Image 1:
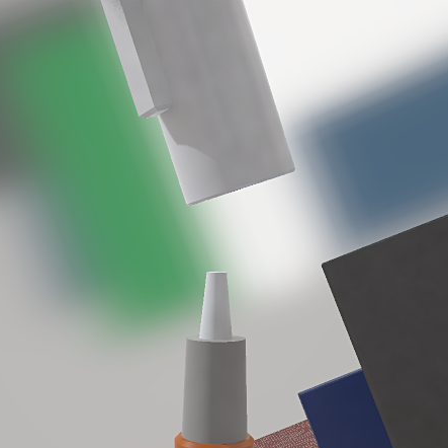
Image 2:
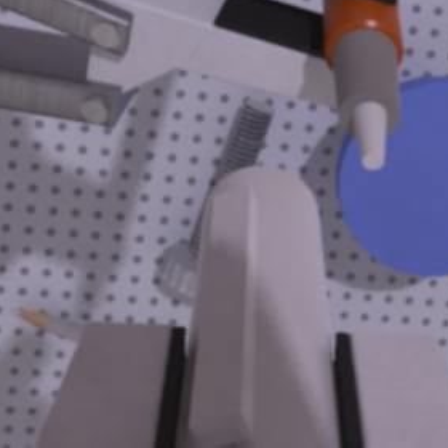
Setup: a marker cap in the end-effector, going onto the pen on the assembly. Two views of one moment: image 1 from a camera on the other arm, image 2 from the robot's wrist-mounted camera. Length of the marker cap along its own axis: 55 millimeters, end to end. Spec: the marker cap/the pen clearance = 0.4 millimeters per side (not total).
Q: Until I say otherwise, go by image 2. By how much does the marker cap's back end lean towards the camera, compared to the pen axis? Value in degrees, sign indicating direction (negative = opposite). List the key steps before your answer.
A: If it were straight, the marker cap would be seen about 44° from end-on
It's seen about 25° from end-on
Its back end leans 44 - 25 = 19° closer to the camera, so its leading end points farther from the camera
So: 19
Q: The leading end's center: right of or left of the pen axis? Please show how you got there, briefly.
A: Leading end at (261, 218), pen at (373, 161)
Gap along the axis ≈ 10.5 mm
Pushed straight on, it lands at (263, 159)
Its miss has a component of 109.5 px left
Scale that way ≈ 8.0 px/mm
Offset = 109.5 / 8.0 = 13.7 mm
So: Left
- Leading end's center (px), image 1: (241, 188)
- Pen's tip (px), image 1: (216, 272)
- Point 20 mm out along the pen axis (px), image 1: (219, 125)
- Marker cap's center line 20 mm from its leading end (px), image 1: (189, 24)
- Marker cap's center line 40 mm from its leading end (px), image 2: (258, 417)
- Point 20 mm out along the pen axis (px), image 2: (382, 280)
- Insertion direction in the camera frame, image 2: [0.04, -0.56, 0.83]
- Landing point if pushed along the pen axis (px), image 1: (239, 277)
